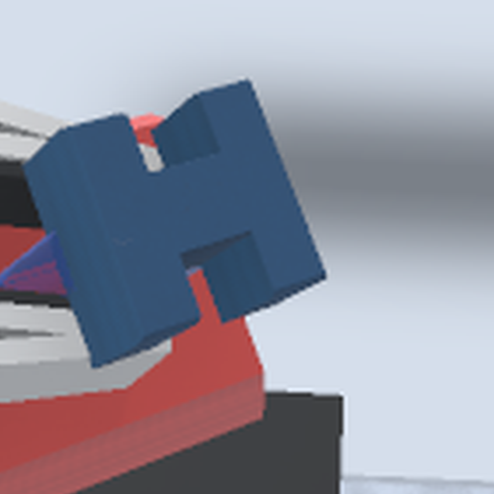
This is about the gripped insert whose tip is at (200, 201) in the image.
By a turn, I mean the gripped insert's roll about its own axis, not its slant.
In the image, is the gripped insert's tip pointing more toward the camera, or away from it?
toward

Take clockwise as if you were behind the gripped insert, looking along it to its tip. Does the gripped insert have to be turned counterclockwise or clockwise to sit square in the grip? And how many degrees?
counterclockwise, 21.7°

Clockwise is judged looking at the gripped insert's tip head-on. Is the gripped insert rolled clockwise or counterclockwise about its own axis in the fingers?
counterclockwise
